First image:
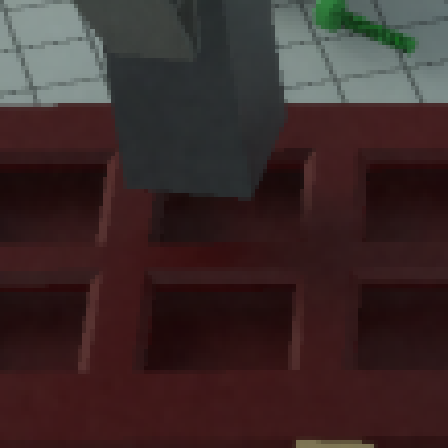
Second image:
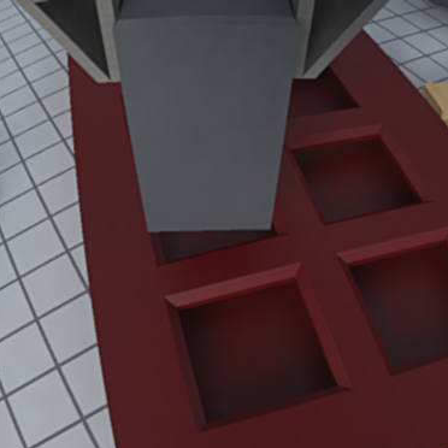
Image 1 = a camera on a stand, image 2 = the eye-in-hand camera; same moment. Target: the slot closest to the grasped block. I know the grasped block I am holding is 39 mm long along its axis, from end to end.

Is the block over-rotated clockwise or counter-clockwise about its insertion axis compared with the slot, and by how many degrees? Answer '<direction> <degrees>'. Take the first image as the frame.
clockwise 13

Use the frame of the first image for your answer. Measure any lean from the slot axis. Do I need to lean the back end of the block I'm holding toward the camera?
No.

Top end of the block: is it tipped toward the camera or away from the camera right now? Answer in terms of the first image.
toward

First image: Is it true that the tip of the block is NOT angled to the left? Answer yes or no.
yes

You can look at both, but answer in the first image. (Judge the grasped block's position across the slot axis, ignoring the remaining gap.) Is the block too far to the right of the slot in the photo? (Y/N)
N
